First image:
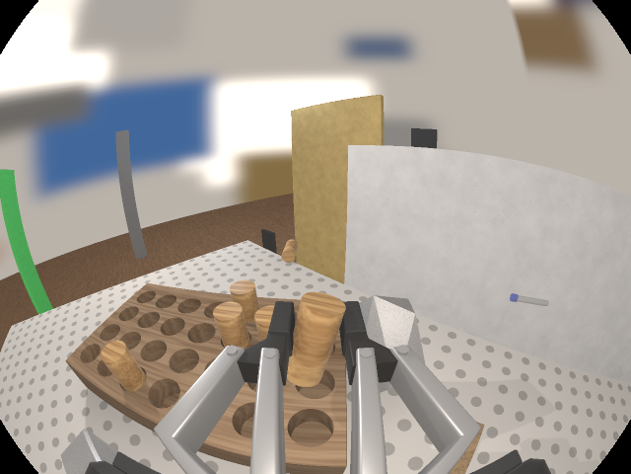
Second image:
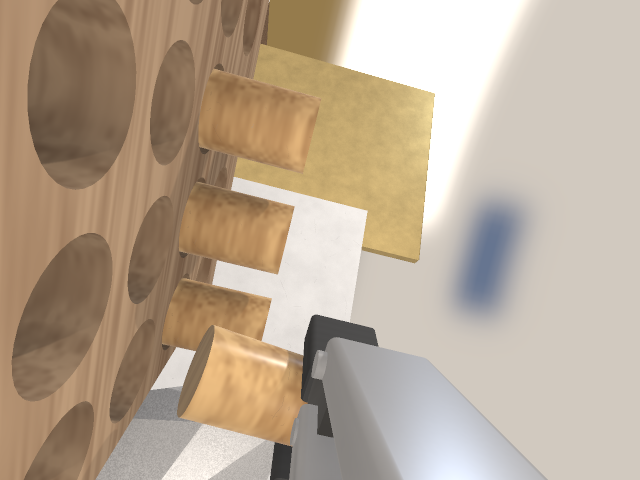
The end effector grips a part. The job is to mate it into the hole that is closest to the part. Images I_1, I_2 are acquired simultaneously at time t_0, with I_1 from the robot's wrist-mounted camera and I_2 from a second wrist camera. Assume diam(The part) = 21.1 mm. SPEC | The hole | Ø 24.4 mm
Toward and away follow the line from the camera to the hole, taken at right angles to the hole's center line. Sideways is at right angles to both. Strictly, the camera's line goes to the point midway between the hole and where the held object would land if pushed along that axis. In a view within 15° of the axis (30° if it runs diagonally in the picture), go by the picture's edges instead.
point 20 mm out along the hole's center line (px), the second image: (216, 386)
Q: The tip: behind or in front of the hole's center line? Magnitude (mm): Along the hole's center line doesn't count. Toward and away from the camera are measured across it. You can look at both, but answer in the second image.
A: in front, 7 mm
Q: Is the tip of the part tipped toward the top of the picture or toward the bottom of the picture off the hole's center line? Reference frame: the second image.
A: up
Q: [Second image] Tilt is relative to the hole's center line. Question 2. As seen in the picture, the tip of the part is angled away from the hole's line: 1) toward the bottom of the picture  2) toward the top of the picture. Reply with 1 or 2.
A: 2
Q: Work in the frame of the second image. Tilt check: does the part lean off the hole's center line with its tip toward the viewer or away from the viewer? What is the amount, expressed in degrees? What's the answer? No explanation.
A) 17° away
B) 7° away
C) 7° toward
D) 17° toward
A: D
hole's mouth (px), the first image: (315, 382)
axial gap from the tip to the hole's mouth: 15 mm
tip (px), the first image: (303, 373)
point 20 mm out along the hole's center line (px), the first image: (314, 364)
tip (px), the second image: (195, 369)
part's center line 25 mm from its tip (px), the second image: (291, 397)
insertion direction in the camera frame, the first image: [0.01, 0.94, 0.35]
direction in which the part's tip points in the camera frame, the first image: [-0.23, 0.96, 0.18]
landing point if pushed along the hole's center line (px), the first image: (304, 386)
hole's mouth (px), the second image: (134, 369)
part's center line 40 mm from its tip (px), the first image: (319, 316)
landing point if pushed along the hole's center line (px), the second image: (131, 355)
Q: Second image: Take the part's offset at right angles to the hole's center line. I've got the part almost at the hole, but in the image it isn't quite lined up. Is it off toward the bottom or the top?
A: top
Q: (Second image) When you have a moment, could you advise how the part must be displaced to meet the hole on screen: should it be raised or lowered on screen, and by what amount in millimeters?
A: Lowered, 3 mm
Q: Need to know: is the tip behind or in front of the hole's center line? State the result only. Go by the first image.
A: in front
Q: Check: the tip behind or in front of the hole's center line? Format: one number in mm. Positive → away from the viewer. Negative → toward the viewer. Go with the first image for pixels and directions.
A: -3
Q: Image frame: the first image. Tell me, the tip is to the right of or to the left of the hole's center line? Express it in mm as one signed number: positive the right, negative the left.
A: -7
